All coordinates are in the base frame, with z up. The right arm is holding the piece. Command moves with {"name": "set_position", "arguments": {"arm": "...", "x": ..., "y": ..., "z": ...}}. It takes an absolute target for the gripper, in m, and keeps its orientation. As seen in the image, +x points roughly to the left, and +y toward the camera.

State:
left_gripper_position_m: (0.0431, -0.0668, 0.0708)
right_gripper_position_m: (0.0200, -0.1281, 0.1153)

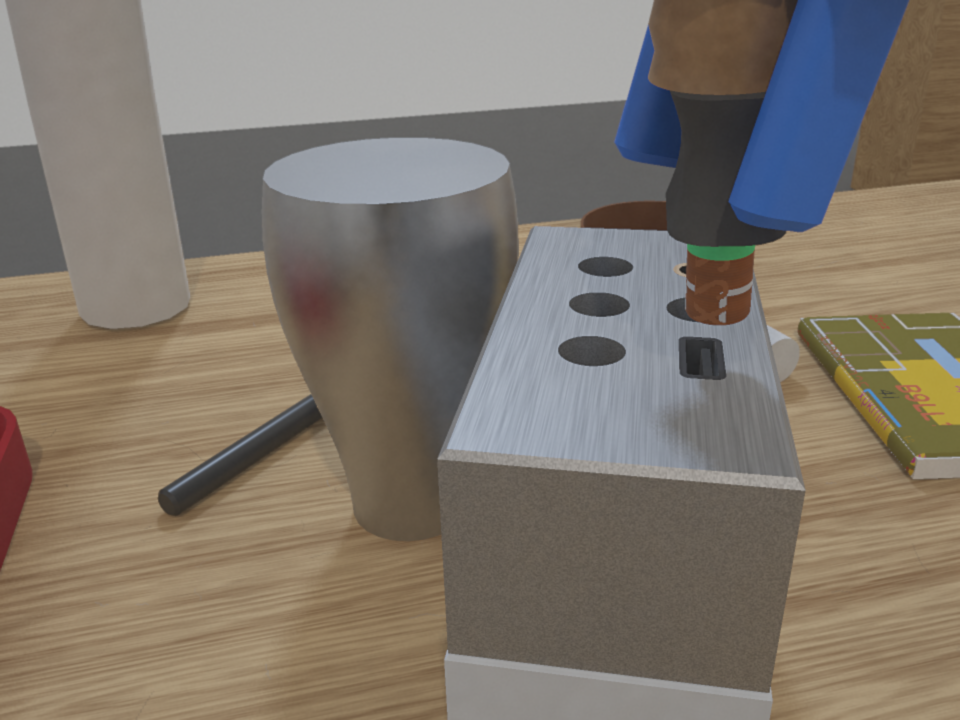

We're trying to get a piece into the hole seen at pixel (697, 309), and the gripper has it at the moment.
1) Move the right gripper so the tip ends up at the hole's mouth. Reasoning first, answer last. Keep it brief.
Now at (0.0200, -0.1281, 0.1153)
Move by (0.0003, -0.0197, -0.0085)
x: 0.0200 + 0.0003 = 0.0203
y: -0.1281 - 0.0197 = -0.1478
z: 0.1153 - 0.0085 = 0.1068
So: {"name": "set_position", "arguments": {"arm": "right", "x": 0.0203, "y": -0.1478, "z": 0.1068}}
